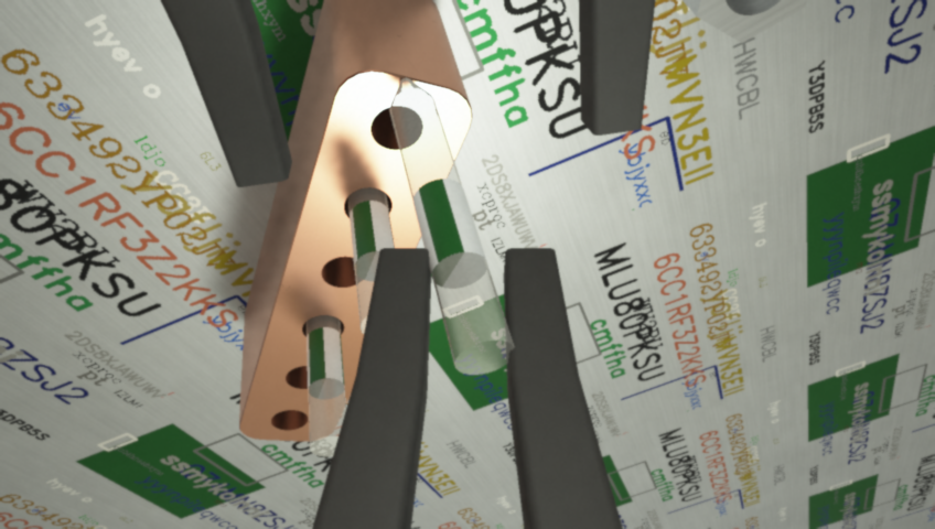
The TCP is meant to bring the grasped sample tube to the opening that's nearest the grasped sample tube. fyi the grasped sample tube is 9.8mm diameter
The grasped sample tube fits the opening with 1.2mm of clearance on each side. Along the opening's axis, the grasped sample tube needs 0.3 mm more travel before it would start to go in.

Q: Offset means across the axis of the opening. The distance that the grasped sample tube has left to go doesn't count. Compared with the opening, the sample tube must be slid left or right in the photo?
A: Left
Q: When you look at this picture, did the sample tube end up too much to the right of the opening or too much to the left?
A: right
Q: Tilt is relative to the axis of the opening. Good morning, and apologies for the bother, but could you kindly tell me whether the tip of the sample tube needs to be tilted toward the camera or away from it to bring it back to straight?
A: Away
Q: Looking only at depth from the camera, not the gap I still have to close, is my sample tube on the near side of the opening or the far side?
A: It's on the near side.
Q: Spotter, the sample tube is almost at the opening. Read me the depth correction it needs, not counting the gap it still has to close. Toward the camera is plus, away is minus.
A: -11.5 mm
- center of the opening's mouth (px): (397, 128)
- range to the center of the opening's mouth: 16.5 cm
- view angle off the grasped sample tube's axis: 38 degrees
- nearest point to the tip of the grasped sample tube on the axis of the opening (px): (397, 129)
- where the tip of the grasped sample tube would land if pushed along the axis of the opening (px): (405, 81)
